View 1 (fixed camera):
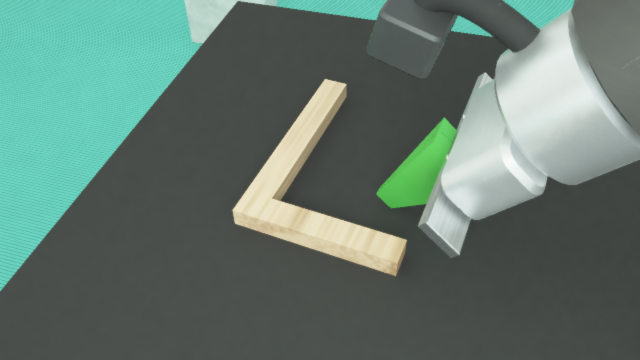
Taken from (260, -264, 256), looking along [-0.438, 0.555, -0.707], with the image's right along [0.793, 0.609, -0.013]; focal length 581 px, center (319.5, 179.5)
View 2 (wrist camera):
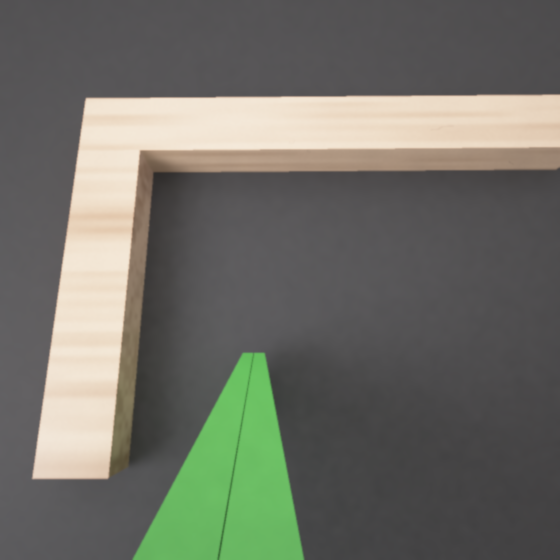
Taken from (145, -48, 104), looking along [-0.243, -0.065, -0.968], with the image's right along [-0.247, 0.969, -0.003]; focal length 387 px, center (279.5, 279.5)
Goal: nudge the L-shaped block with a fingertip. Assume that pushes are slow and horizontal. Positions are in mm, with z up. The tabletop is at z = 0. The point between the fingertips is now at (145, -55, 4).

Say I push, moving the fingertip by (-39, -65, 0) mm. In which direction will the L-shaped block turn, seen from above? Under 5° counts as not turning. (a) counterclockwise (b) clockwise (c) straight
b

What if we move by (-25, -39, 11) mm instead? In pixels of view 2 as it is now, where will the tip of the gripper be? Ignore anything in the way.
(124, 229)

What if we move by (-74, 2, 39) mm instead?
(348, 4)

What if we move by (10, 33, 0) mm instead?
(377, 448)
